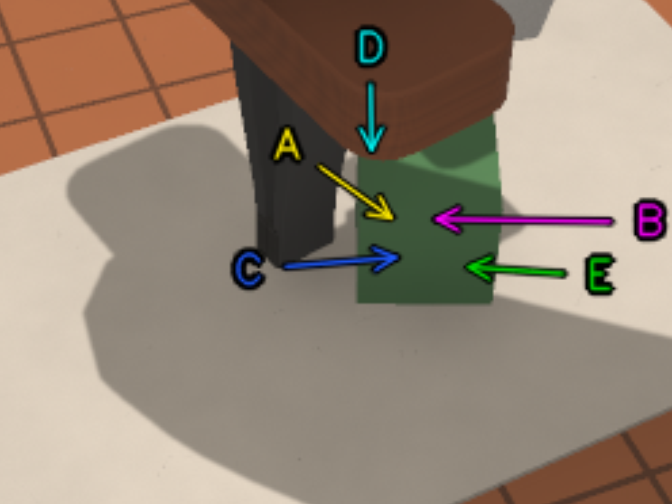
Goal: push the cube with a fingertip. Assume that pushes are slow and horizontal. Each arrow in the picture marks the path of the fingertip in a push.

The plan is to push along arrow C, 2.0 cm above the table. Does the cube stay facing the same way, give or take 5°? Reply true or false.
false
